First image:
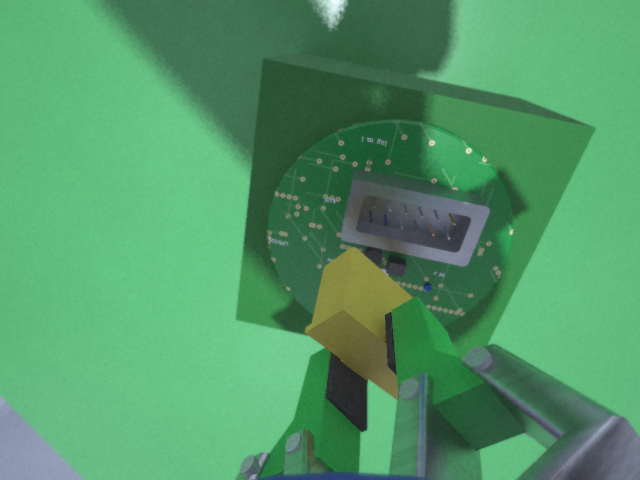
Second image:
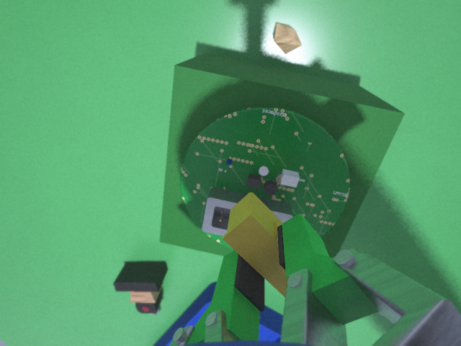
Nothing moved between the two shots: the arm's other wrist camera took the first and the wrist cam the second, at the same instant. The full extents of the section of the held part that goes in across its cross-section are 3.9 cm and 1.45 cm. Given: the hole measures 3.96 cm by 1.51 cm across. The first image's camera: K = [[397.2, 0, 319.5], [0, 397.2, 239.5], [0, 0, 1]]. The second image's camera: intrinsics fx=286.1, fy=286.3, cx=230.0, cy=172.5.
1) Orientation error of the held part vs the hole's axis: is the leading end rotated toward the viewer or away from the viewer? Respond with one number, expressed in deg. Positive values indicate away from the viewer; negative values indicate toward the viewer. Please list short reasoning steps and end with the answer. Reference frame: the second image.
If it were straight, the held part would be seen about 37° from end-on
It's seen about 27° from end-on
Its tail end leans 37 - 27 = 10° toward the viewer, so its leading end points away from the viewer
So: 10
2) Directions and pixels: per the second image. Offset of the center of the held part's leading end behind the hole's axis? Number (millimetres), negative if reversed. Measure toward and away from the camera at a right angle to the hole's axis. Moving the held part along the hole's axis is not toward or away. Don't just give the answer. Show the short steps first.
The second image: leading end at (268, 228), hole at (245, 223)
The first image: leading end at (378, 291), hole at (412, 224)
Let g be the gap along the axis, d the offset away from the second image's camera, and s the offset to the right in the second image
s ≈ 11.7 mm
In the second image it looks 0.8 mm out along the axis: 0.6 g + 0.8 d - 0.05 s = 0.8
In the first image it looks 19.4 mm out along the axis: 0.42 g - 0.86 d - 0.27 s = 19.4
Solving: g = 22.6 mm, d = -15.2 mm
So: -15.2
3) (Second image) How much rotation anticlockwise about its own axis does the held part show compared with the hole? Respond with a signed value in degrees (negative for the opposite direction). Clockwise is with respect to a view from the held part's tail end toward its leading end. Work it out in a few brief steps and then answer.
Across its leading end, its midline runs from (257, 237) to (279, 218)
Matched to the hole, that would run from (264, 241) to (271, 214)
So it's rolled about 34° clockwise
So: -34
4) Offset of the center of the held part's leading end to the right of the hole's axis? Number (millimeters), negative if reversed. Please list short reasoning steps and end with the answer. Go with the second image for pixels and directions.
Leading end at (268, 228), hole at (245, 223)
Gap along the axis ≈ 22.5 mm
Pushed straight in, it lands at (267, 203)
Its miss has a component of 20.7 px to the right
Scale that way ≈ 1.76 px/mm
Offset = 20.7 / 1.76 = 11.8 mm
So: 11.8
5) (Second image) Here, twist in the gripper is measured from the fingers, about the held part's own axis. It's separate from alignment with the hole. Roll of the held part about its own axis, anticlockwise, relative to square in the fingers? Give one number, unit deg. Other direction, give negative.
6
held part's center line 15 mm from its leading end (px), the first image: (376, 325)
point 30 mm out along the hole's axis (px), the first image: (421, 265)
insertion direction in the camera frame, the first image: [0.11, -0.45, 0.89]
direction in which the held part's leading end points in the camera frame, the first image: [0.15, -0.60, 0.79]
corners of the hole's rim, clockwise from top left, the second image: (214, 205), (282, 220), (275, 240), (210, 226)
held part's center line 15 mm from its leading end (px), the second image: (270, 244)
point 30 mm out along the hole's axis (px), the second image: (242, 260)
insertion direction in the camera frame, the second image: [0.11, -0.45, 0.89]
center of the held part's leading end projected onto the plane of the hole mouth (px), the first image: (377, 258)
